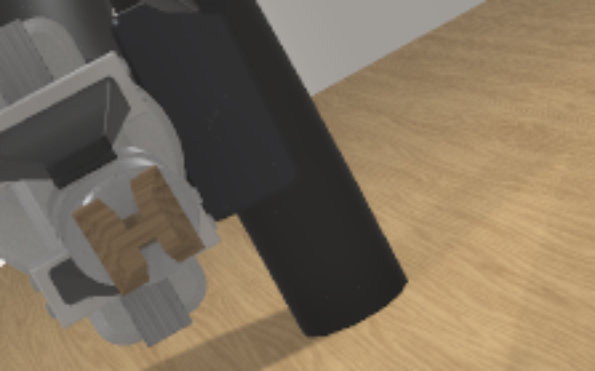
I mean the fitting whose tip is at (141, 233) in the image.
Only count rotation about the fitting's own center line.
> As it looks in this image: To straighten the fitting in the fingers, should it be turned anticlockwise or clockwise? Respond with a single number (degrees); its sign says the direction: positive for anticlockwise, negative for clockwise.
-2
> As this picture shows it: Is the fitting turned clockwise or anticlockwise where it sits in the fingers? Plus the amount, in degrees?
anticlockwise, 2°
